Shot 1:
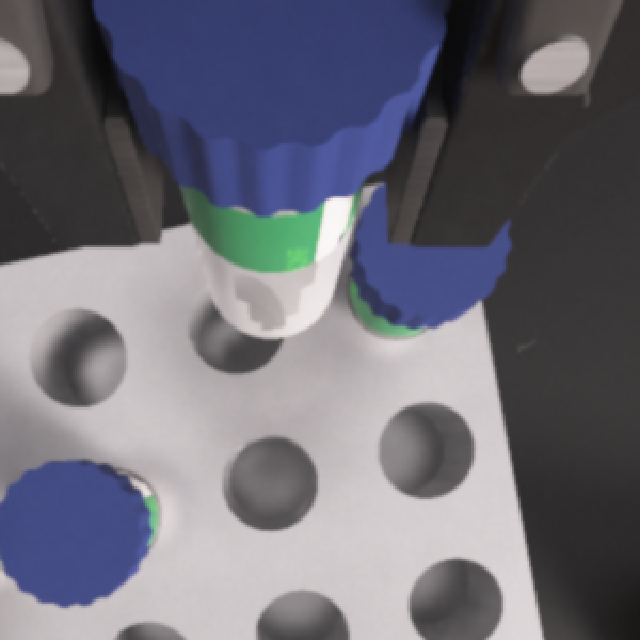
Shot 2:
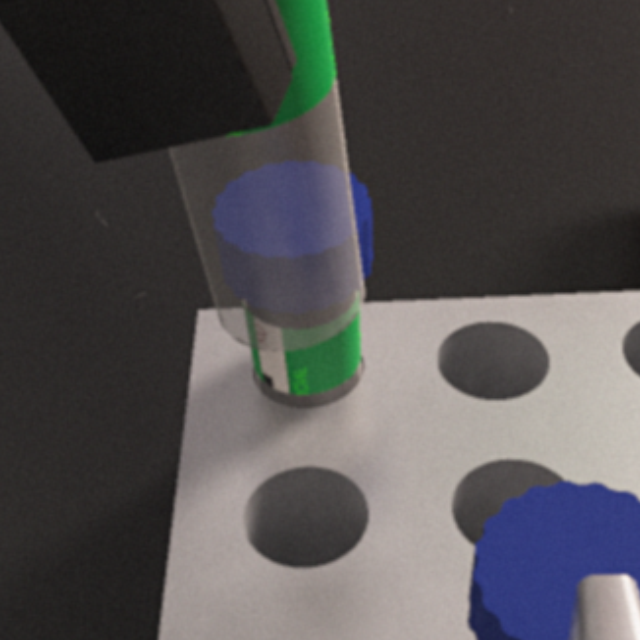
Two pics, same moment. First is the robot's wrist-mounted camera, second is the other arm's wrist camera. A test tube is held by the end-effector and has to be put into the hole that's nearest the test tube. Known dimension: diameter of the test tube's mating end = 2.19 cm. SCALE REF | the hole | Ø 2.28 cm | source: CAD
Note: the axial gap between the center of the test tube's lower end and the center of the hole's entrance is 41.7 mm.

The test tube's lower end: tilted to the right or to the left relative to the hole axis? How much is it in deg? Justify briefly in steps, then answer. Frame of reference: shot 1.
Lower end at (271, 276)
50 mm back along its center line: (272, 108)
If it were straight, that would be at (269, 149)
The difference has a component of 2.9 px to the right
At about 9.95 px/mm, that's 2.9 / 9.95 = 0.3 mm
Its tail end leans asin(0.3 / 50) = 0° that way
=> 0°

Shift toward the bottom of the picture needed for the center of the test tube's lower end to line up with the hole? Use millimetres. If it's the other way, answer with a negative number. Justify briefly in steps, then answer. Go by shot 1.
Lower end at (271, 276), hole at (236, 324)
Gap along the axis ≈ 41.7 mm
Pushed straight in, it lands at (271, 321)
Its miss has a component of 2.8 px toward the top of the picture
Scale that way ≈ 4.4 px/mm
Offset = 2.8 / 4.4 = 0.6 mm
=> 0.6

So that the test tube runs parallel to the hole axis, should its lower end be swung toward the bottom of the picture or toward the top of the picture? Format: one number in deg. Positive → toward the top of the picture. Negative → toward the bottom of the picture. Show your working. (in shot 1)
Lower end at (271, 276)
50 mm back along its center line: (272, 108)
If it were straight, that would be at (269, 149)
The difference has a component of 42.2 px toward the top of the picture
At about 10.37 px/mm, that's 42.2 / 10.37 = 4.1 mm
Its tail end leans asin(4.1 / 50) = 5° that way, so its lower end points toward the bottom of the picture
=> 5

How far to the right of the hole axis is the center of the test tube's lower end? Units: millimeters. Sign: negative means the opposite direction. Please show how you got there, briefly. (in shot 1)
Lower end at (271, 276), hole at (236, 324)
Gap along the axis ≈ 41.7 mm
Pushed straight in, it lands at (271, 321)
Its miss has a component of 35.2 px to the right
Scale that way ≈ 4.32 px/mm
Offset = 35.2 / 4.32 = 8.1 mm
=> 8.1
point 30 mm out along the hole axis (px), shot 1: (228, 295)
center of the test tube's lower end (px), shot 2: (291, 305)
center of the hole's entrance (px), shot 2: (305, 515)
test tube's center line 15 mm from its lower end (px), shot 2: (273, 218)
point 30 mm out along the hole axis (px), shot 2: (290, 400)
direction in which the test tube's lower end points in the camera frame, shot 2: [0.12, 0.60, 0.79]
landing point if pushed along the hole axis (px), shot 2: (312, 479)

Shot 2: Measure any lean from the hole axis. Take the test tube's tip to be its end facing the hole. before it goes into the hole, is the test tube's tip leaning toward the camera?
yes

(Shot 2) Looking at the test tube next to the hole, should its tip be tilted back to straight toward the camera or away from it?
Its tip should be tilted back away from the camera.

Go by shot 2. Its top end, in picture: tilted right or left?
left

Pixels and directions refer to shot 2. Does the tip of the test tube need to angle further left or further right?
Further left
